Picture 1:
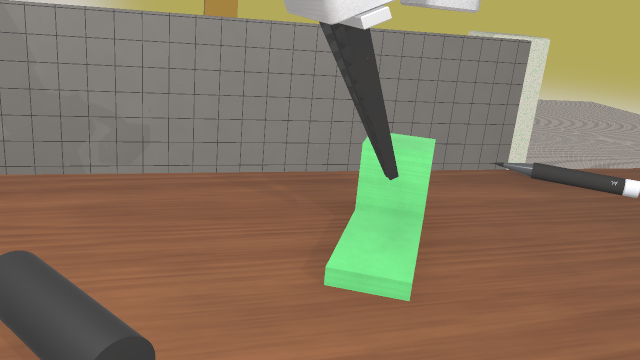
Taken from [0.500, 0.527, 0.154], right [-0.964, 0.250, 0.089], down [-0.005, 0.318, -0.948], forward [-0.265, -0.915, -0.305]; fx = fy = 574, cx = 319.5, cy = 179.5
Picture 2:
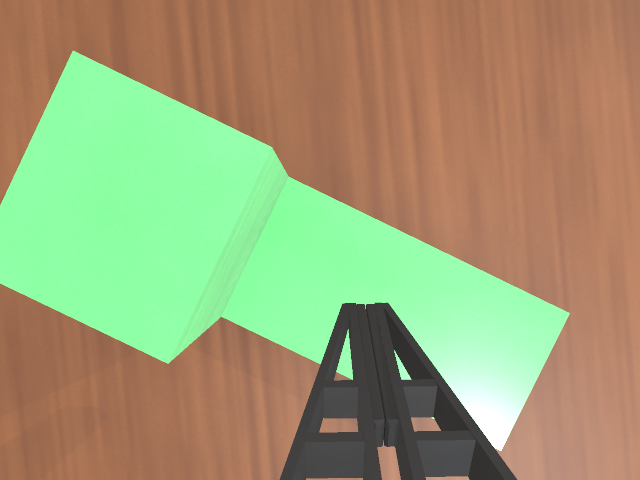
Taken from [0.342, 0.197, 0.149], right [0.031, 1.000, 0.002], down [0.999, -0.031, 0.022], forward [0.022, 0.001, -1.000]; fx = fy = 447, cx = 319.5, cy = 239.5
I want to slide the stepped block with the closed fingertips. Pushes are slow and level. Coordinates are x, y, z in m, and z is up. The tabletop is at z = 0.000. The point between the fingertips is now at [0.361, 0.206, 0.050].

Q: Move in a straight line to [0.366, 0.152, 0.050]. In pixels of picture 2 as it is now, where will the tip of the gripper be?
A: [122, 345]

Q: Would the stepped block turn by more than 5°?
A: Yes
